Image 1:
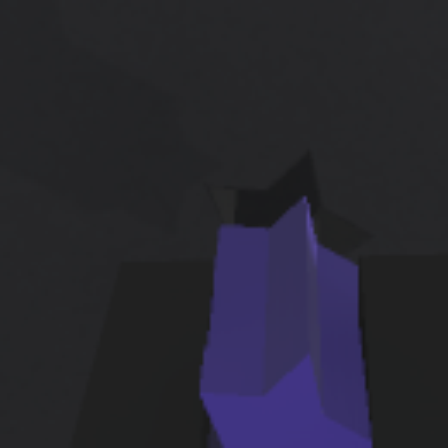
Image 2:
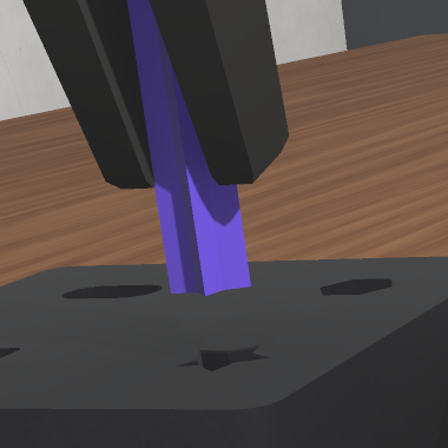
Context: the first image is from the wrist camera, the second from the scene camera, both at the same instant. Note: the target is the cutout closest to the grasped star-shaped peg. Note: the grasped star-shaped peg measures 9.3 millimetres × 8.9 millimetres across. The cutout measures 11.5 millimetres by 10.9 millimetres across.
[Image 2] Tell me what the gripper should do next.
It's lined up and straight, so guide it straight in.
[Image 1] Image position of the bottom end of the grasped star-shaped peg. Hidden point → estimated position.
(282, 268)
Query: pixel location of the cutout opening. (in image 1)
(281, 238)
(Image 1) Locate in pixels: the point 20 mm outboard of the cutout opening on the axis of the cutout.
(280, 324)
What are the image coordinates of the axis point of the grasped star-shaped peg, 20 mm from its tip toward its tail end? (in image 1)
(280, 364)
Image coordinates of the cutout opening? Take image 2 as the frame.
(222, 357)
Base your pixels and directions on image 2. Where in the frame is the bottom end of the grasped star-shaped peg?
(213, 287)
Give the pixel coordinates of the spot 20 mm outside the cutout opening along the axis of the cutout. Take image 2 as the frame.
(197, 188)
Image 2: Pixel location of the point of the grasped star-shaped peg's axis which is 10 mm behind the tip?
(200, 202)
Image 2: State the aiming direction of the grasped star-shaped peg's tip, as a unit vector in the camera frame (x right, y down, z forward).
[0.09, 0.96, 0.27]
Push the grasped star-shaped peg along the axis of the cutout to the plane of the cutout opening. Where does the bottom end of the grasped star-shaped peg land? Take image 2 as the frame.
(223, 357)
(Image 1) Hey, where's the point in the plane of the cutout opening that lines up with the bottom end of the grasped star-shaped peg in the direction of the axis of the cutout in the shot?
(282, 235)
